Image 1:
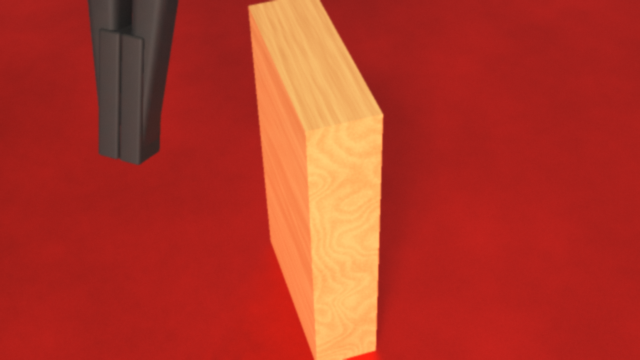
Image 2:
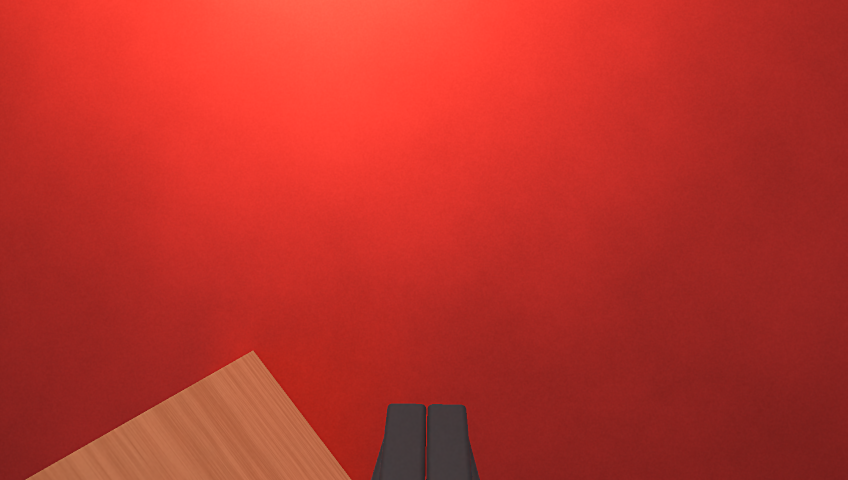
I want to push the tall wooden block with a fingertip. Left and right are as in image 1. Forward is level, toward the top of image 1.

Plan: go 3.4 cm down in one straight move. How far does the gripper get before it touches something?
All the way
